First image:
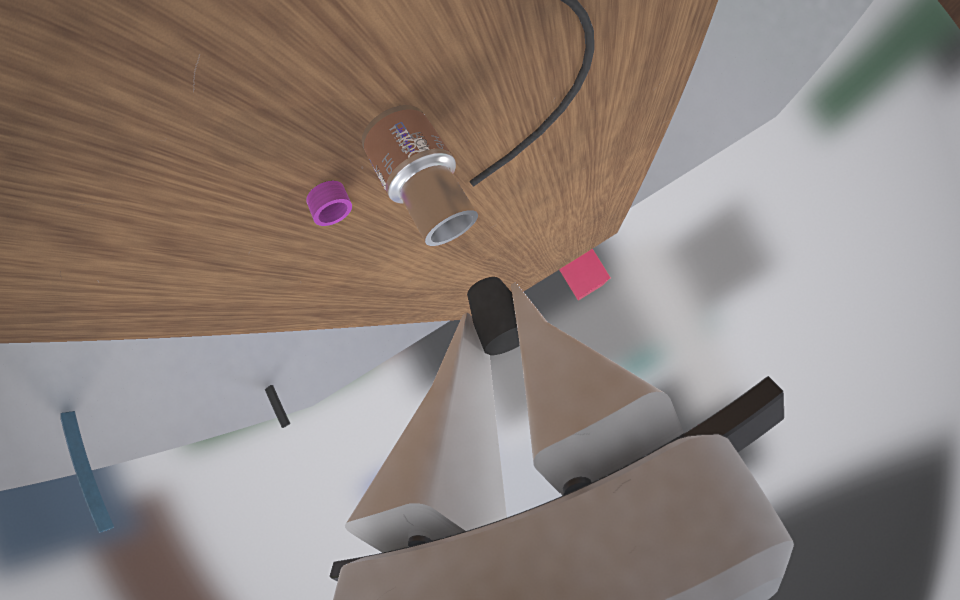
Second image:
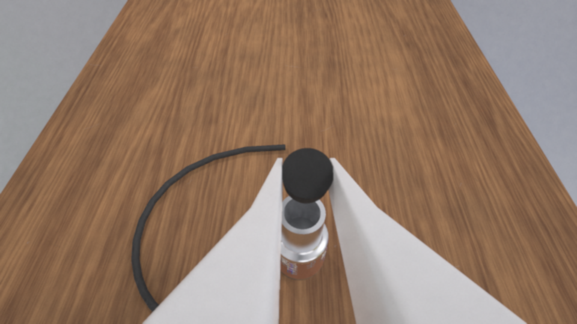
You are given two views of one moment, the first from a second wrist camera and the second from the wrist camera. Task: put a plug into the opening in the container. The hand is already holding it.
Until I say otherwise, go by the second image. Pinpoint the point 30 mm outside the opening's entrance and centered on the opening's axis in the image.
(304, 185)
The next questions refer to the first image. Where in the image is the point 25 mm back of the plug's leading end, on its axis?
(507, 335)
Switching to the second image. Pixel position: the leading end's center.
(305, 187)
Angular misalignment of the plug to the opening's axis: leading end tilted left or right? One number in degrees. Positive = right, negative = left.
-1
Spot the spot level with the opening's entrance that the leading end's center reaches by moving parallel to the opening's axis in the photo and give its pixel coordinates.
(302, 218)
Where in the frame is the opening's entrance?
(302, 212)
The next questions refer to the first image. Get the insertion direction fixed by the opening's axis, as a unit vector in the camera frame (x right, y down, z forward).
[-0.49, -0.85, 0.16]
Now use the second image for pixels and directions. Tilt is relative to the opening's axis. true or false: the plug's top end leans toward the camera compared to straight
true
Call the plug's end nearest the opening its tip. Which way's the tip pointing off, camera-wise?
Away from the camera.
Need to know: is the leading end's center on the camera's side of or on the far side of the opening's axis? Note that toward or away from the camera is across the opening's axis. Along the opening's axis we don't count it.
camera's side
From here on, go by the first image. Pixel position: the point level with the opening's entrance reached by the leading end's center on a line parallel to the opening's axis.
(448, 227)
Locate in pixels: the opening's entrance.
(451, 228)
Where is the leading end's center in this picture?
(484, 288)
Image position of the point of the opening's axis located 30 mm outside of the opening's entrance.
(482, 281)
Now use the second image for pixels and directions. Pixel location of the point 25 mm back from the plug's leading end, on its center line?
(307, 174)
